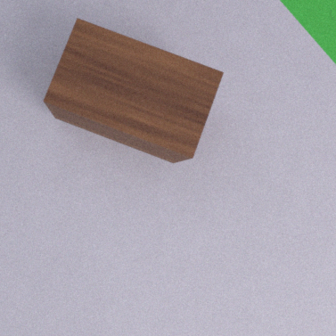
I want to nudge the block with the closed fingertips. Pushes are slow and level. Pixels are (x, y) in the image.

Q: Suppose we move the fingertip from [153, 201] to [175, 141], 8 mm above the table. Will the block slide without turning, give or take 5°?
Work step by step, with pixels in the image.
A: In the image, it goes mostly up.
The center of mass is at [130, 97]. Projected to the push's height, it's at [128, 103].
The push's line passes right of the center of mass.
Pushing up, right of the center of mass, turns it counterclockwise.
Answer: No
